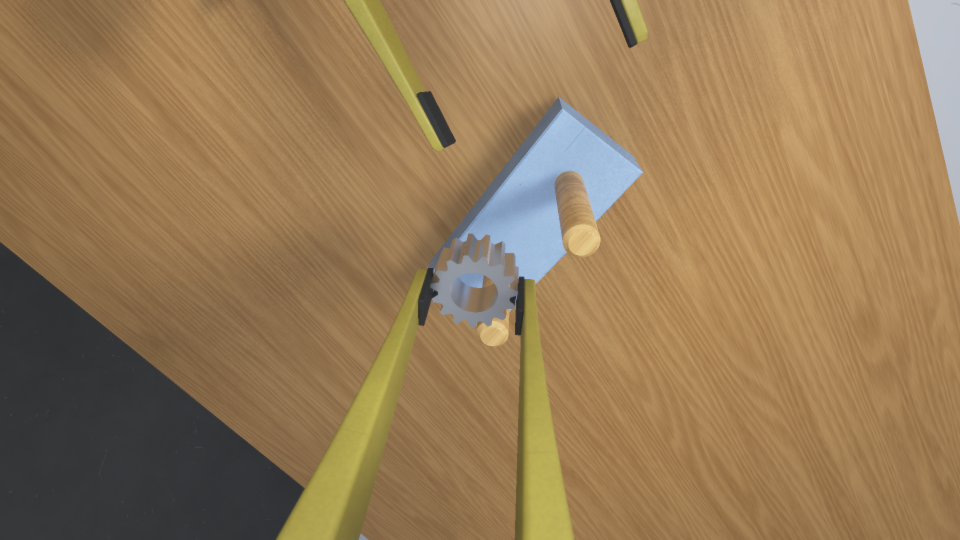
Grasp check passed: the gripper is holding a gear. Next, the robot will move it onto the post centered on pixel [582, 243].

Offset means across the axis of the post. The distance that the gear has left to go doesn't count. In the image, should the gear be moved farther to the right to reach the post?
Yes

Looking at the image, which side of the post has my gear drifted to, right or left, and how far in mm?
Left, 32.8 mm

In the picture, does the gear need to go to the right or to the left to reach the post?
It needs to go to the right.

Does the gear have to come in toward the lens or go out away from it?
in

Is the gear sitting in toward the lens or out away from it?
out
